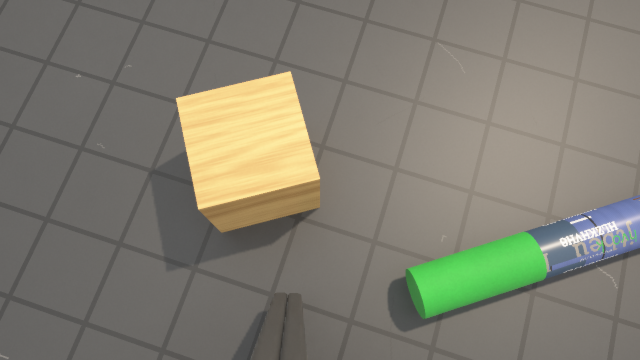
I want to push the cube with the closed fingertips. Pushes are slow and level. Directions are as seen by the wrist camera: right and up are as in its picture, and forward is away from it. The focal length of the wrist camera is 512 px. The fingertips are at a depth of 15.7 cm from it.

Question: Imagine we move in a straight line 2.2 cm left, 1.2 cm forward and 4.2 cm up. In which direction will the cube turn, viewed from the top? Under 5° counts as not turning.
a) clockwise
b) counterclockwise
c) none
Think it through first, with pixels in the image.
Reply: The push goes from (287, 298) to (224, 162).
In the image, it goes mostly up.
The center of mass is at (253, 157). Projected to the push's height, it's at (255, 163).
The push's line passes left of the center of mass.
Pushing up, left of the center of mass, turns it clockwise.
Answer: a

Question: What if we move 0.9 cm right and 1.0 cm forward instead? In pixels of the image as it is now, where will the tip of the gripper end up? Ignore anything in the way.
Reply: (317, 291)
